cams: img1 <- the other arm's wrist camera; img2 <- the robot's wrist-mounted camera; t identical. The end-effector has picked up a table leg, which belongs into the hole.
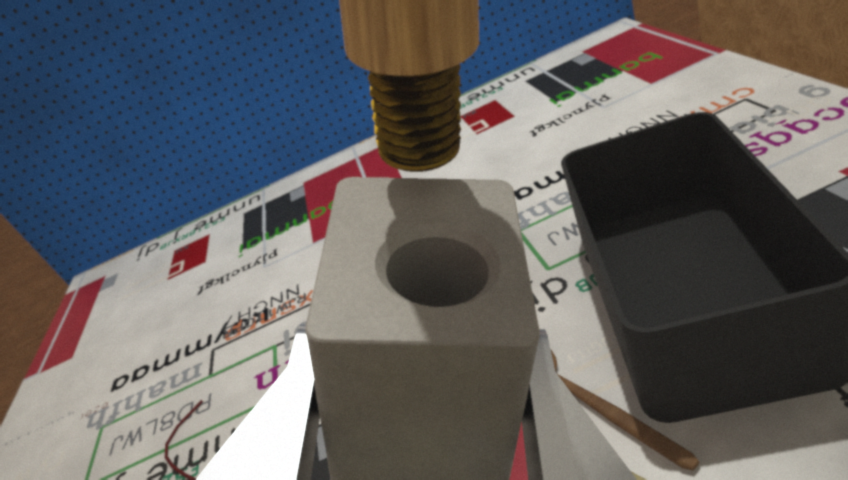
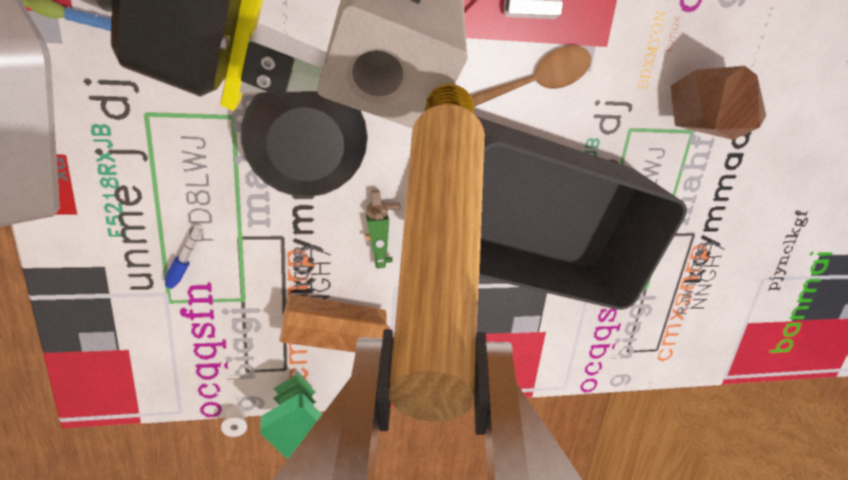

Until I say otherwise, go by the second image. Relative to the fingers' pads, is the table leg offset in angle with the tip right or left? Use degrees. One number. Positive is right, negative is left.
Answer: +2
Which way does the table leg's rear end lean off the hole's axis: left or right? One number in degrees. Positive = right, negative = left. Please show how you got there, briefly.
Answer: Tip at (449, 104)
50 mm back along its center line: (444, 194)
If it were straight, that would be at (453, 207)
The difference has a component of 10.8 px left
At about 3.76 px/mm, that's 10.8 / 3.76 = 2.9 mm
Its rear end leans asin(2.9 / 50) = 3° that way, so its tip points right
Final answer: -3
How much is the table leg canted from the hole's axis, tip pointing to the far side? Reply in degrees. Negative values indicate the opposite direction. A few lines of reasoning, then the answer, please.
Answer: Tip at (449, 104)
50 mm back along its center line: (444, 194)
If it were straight, that would be at (453, 207)
The difference has a component of 12.6 px to the near side
At about 2.83 px/mm, that's 12.6 / 2.83 = 4.5 mm
Its rear end leans asin(4.5 / 50) = 5° that way, so its tip points to the far side
Final answer: +5
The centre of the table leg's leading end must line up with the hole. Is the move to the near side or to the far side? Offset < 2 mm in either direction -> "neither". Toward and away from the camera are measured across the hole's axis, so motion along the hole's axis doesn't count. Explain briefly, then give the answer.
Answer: The second image: tip at (449, 104), hole at (377, 76)
The first image: tip at (419, 148), hole at (437, 261)
Let g be the gap along the axis, d the offset away from the second image's camera, and s the offset to the right in the second image
s ≈ 24.1 mm
In the second image it looks 5.2 mm out along the axis: 0.51 g + 0.86 d - 0.1 s = 5.2
In the first image it looks 21.2 mm out along the axis: 0.75 g + 0.25 d + 0.62 s = 21.2
Solving: g = 6.7 mm, d = 4.9 mm
Final answer: near side
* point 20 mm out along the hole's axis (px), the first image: (441, 156)
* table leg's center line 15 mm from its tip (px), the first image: (414, 75)
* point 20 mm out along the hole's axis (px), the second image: (373, 110)
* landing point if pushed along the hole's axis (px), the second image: (449, 93)
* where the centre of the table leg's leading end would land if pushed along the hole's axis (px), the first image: (418, 178)
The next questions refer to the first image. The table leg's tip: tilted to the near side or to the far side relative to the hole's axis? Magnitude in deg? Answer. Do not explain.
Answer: 5° to the far side
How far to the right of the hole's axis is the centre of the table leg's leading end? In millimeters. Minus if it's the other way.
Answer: -3.7
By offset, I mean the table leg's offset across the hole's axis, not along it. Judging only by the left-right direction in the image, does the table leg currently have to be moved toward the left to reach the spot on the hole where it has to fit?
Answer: No
